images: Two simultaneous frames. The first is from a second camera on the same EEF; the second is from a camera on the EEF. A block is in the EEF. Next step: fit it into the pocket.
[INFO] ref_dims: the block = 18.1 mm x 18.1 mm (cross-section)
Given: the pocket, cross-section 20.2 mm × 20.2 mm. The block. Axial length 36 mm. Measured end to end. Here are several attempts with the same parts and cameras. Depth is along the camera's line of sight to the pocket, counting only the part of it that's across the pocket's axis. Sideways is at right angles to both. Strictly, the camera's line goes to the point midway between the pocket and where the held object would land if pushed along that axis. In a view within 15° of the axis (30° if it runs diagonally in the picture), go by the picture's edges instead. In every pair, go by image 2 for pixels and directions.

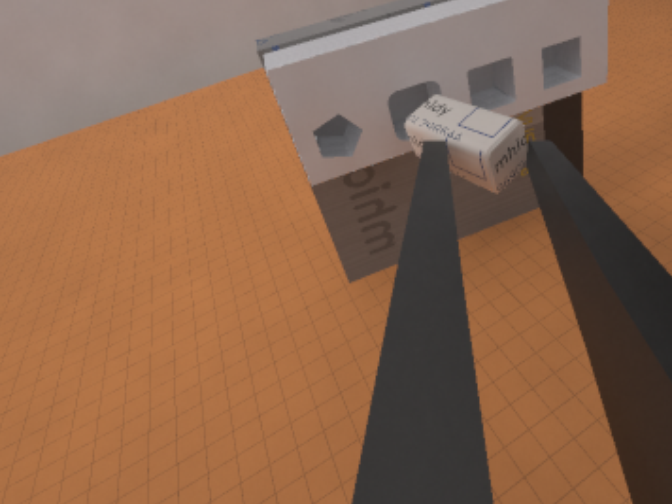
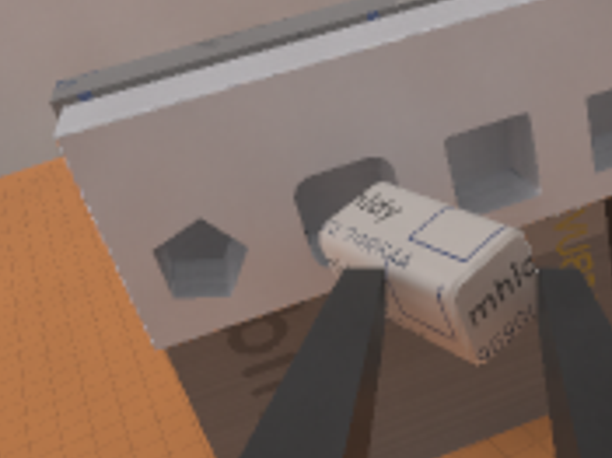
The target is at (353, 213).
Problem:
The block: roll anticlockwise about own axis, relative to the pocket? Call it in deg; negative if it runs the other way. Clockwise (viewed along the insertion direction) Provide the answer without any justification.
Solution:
10
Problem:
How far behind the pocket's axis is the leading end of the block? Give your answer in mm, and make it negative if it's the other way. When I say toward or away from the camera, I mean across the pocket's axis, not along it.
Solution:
1.9
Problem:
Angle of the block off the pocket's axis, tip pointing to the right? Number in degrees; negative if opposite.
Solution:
-22
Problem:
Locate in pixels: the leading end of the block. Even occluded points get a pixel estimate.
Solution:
(366, 240)
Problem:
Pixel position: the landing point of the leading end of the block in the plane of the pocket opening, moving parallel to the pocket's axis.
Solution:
(355, 222)

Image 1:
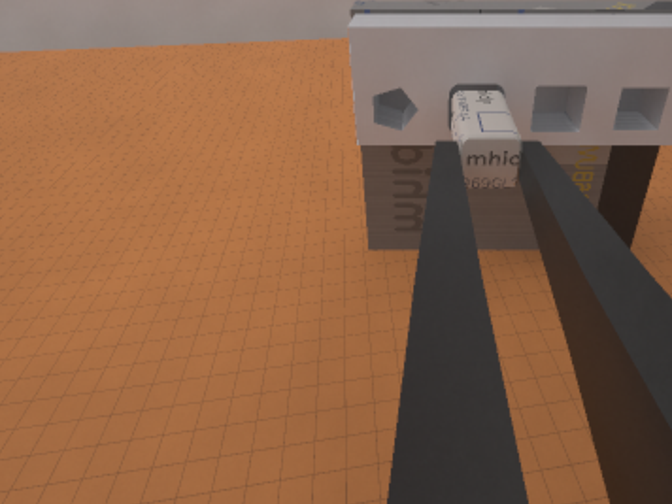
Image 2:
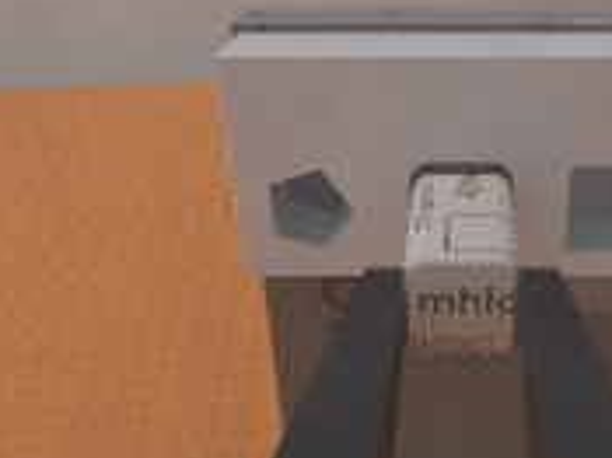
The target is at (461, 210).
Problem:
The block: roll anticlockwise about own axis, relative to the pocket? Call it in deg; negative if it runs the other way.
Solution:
0
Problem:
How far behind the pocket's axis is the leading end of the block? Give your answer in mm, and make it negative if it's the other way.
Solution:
0.0
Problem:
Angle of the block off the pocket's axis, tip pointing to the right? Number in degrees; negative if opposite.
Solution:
0
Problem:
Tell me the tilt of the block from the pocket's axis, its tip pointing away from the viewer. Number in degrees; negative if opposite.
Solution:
0
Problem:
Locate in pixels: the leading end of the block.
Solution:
(461, 216)
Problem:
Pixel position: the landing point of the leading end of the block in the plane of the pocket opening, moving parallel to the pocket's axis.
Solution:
(461, 210)

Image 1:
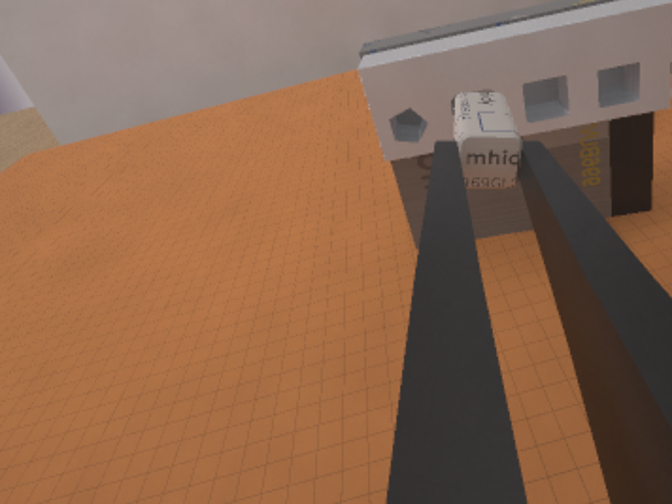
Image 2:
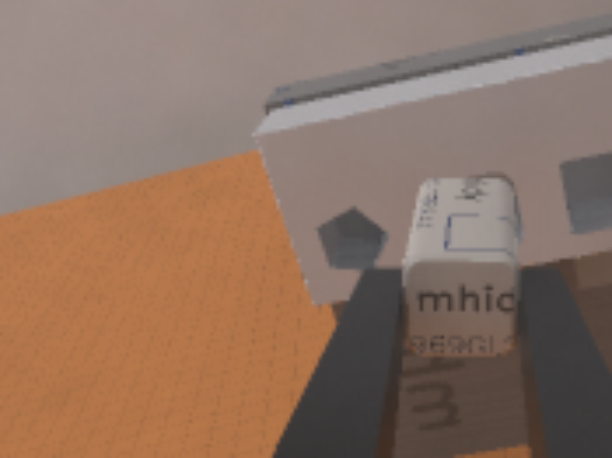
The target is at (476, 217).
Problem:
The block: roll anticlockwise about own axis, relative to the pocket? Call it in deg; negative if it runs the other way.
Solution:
-12
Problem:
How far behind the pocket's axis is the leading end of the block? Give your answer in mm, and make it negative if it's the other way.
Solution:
-12.0
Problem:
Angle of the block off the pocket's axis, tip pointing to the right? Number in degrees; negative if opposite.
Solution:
1
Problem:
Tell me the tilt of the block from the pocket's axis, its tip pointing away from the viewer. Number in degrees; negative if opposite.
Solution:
1
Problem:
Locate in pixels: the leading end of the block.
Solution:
(466, 220)
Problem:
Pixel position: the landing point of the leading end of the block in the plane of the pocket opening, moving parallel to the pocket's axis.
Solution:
(467, 168)
